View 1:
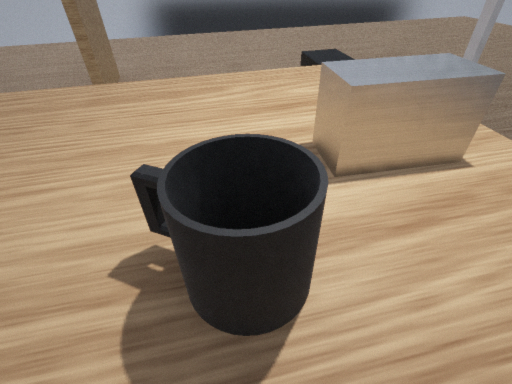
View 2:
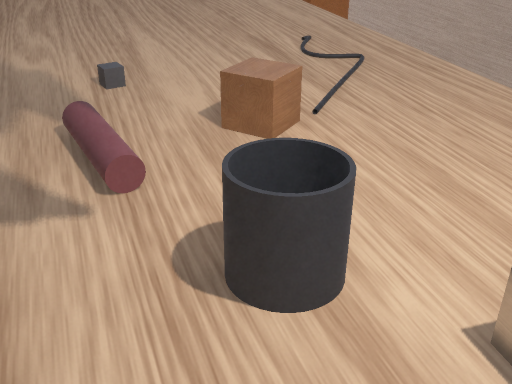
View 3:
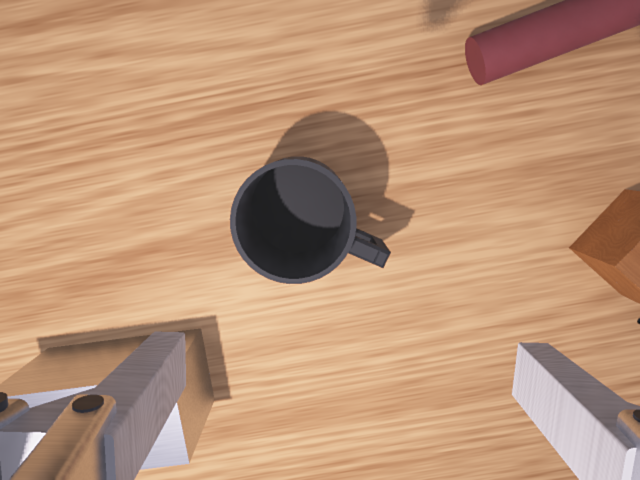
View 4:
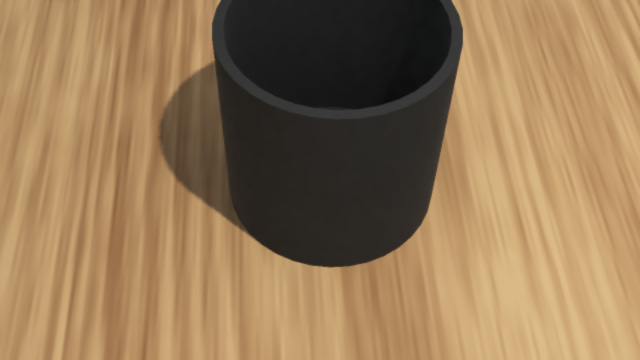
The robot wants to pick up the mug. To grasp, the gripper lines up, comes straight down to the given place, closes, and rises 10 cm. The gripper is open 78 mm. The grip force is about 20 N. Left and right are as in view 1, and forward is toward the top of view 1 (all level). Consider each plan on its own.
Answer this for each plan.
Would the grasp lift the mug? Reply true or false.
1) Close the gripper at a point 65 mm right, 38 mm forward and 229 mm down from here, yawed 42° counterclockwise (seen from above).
true
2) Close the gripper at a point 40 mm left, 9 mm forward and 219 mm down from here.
true
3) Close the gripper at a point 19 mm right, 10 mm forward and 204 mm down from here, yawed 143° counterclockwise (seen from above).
false
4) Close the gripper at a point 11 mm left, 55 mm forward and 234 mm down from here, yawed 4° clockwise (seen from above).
false
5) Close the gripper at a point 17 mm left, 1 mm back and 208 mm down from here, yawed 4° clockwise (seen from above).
true
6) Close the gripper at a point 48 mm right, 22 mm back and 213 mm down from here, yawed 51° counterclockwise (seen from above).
false
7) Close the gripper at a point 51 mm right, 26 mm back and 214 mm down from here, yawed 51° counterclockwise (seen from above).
false
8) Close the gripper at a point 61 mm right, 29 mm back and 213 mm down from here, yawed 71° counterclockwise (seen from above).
false
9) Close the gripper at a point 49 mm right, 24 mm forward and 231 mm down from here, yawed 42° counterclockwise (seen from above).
true
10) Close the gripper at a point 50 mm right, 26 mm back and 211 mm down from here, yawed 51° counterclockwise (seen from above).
false
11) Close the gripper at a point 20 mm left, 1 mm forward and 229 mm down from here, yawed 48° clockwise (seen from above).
false
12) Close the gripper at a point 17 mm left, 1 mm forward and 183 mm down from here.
false
